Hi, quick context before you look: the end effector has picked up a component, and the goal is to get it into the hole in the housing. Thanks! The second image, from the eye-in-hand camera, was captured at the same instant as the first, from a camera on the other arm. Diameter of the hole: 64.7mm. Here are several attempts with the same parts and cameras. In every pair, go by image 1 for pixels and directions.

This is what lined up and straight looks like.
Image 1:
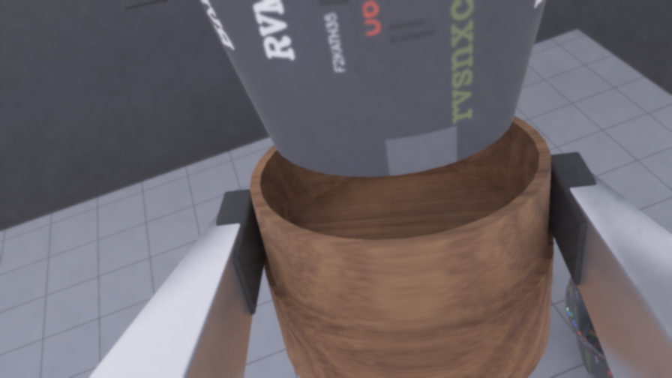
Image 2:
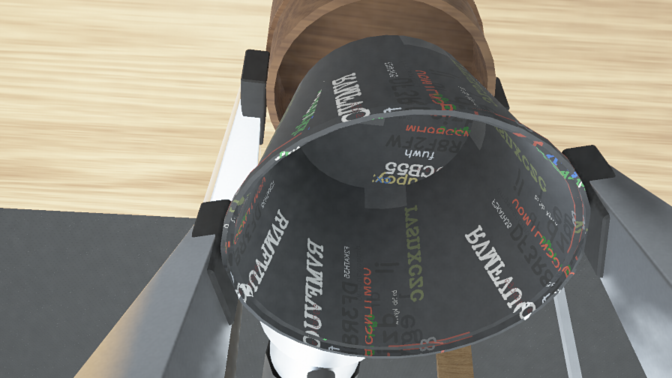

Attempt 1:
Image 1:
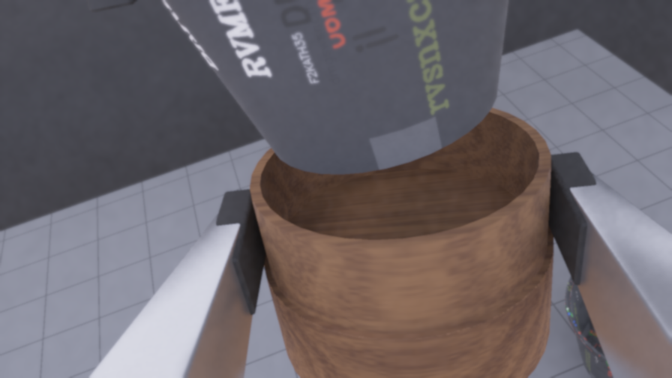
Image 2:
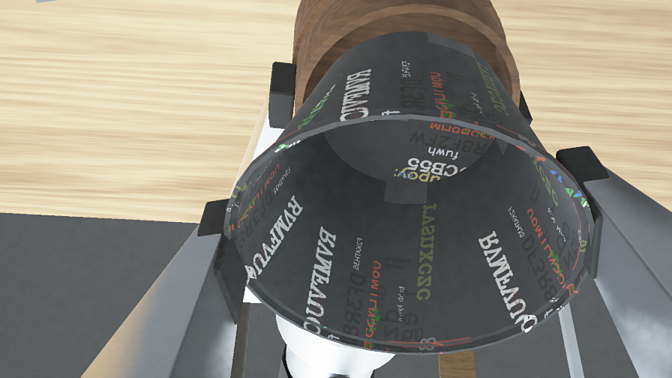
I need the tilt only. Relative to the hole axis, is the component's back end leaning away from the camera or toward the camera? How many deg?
3° toward
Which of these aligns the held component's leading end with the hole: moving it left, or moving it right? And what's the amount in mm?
2 mm right
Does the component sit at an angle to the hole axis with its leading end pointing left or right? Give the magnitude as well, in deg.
7° right
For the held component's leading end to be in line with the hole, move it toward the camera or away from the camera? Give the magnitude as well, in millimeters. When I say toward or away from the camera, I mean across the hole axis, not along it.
6 mm toward

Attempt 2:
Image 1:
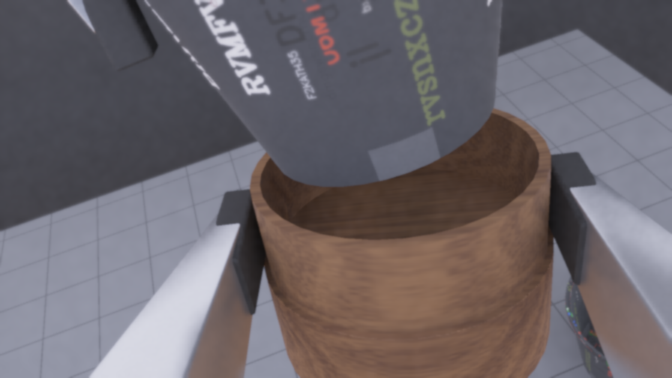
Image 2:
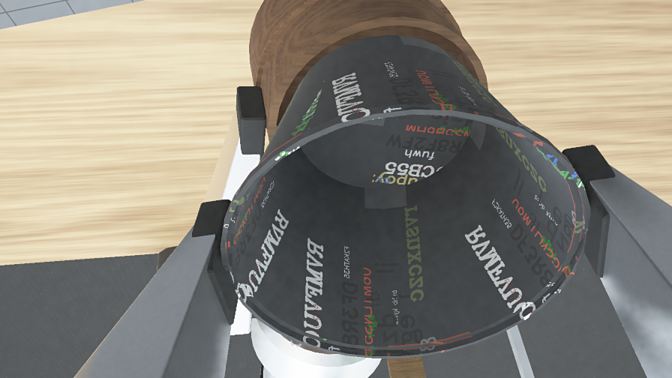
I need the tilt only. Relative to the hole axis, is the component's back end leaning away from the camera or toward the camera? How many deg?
2° toward
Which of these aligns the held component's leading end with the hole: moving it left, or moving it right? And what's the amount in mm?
2 mm right
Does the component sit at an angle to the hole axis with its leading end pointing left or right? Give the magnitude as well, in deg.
10° right
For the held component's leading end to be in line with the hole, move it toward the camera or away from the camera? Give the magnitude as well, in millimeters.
6 mm toward

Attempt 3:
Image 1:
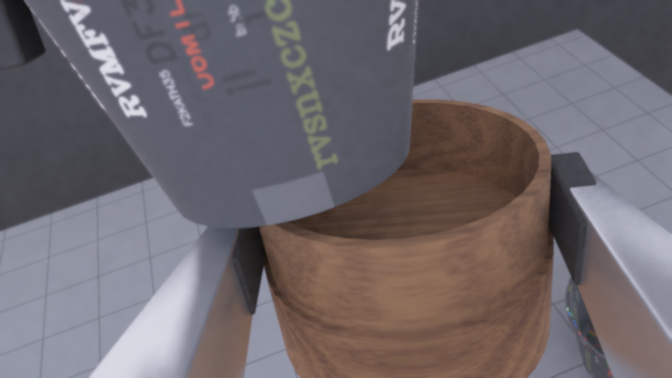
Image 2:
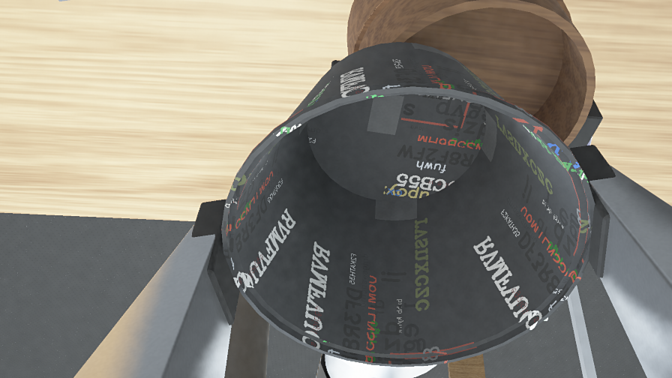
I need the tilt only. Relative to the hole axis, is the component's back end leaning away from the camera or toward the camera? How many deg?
6° away
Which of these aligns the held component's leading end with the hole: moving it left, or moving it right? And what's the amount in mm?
24 mm right
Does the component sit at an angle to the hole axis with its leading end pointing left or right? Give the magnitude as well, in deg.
4° right
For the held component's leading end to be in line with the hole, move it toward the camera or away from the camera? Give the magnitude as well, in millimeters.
4 mm away

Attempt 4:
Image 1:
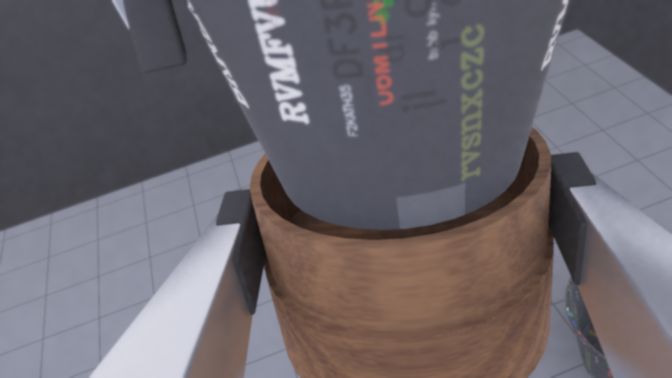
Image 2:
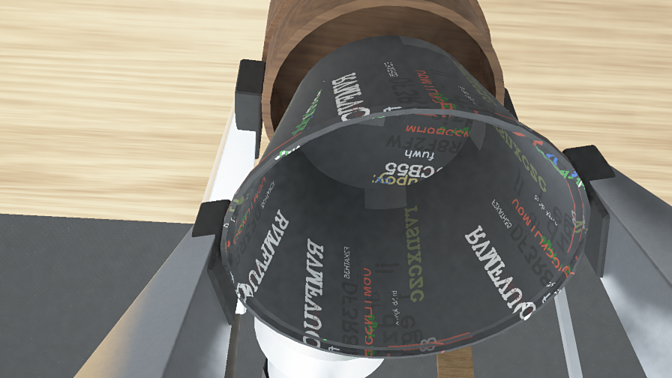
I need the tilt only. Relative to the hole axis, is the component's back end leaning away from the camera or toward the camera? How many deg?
0°
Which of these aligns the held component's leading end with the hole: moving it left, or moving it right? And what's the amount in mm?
1 mm left
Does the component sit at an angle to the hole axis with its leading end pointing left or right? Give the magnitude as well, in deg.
0°
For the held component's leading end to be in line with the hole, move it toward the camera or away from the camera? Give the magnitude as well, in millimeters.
3 mm away
